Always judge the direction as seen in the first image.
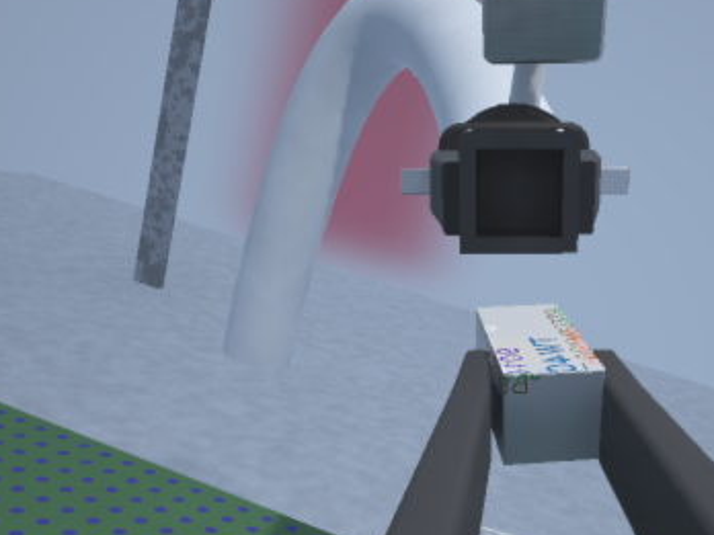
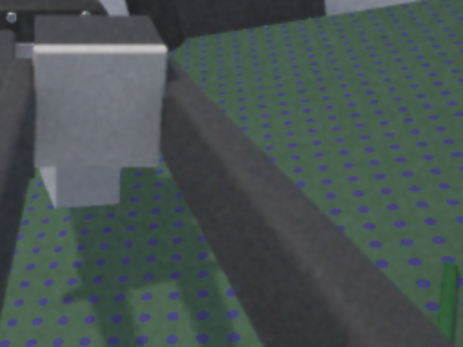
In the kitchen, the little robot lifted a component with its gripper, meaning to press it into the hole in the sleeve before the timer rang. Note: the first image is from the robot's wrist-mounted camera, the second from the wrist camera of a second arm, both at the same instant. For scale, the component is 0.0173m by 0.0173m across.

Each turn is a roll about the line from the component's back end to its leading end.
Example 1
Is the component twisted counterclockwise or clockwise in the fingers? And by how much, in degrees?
0°
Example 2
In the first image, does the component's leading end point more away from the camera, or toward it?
away
